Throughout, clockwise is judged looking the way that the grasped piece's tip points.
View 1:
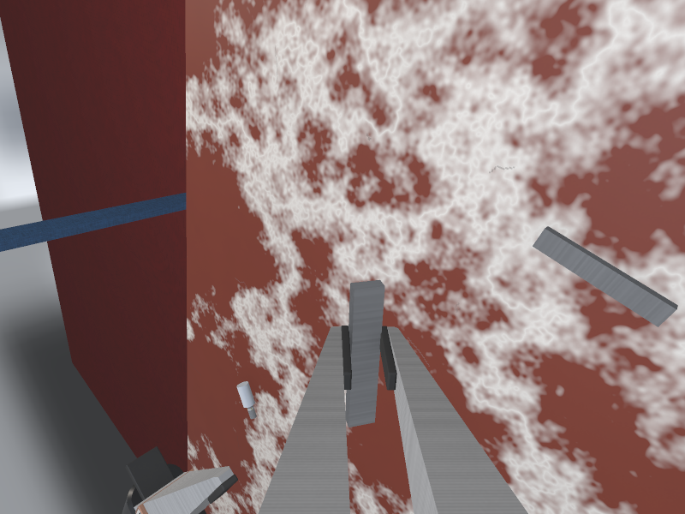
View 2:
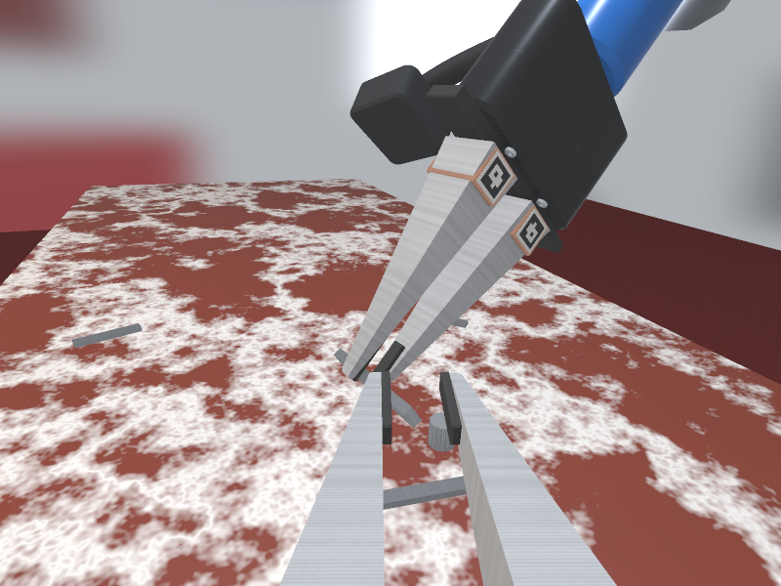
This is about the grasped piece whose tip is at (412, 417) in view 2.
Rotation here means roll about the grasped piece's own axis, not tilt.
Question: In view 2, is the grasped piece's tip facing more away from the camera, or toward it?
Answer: toward
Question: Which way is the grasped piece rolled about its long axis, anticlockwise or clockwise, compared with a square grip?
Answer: anticlockwise
